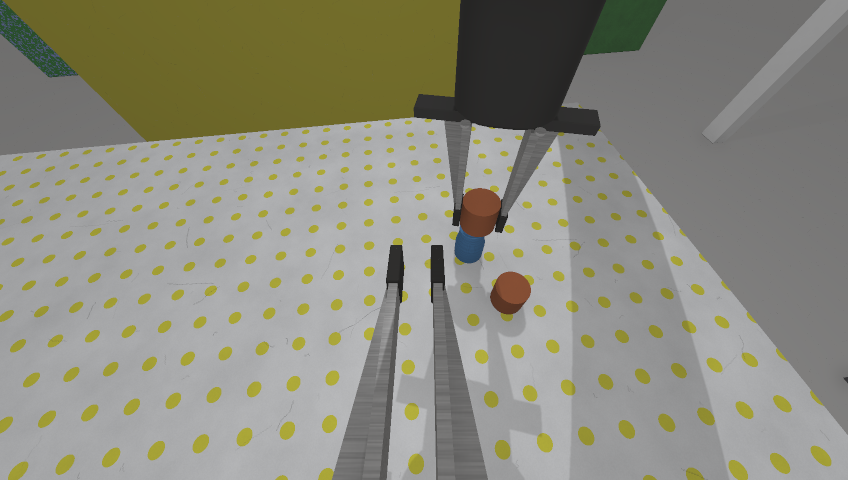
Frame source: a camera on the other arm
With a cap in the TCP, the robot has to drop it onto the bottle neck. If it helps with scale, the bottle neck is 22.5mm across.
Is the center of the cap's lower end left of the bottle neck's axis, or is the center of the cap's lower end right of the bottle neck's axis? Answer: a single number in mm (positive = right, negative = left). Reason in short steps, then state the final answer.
Leading end at (477, 223), bottle neck at (473, 227)
Gap along the axis ≈ 14.3 mm
Pushed straight on, it lands at (474, 233)
Its miss has a component of 3.0 px right
Scale that way ≈ 1.2 px/mm
Offset = 3.0 / 1.2 = 2.5 mm
=> 2.5
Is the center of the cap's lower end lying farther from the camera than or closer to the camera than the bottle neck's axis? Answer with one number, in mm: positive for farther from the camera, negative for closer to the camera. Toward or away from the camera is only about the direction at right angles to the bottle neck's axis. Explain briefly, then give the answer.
Leading end at (477, 223), bottle neck at (473, 227)
Gap along the axis ≈ 14.3 mm
Pushed straight on, it lands at (474, 233)
Its miss has a component of 5.3 px closer to the camera
Scale that way ≈ 0.95 px/mm
Offset = 5.3 / 0.95 = 5.6 mm
=> -5.6
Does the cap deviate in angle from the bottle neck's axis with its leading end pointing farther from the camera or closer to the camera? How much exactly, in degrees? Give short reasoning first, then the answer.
If it were straight, the cap would be seen about 38° from end-on
It's seen about 39° from end-on
Its rear end leans 39 - 38 = 1° farther from the camera, so its leading end points closer to the camera
=> 1° closer
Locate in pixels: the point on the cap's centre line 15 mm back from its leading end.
(479, 211)
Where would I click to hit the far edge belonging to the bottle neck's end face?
(475, 218)
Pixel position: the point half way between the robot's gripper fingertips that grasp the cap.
(477, 220)
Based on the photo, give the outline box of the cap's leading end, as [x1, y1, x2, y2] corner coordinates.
[459, 210, 494, 237]
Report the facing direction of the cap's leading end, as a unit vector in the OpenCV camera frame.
[0.01, 0.58, 0.81]
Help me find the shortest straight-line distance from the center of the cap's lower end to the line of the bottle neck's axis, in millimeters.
6.1
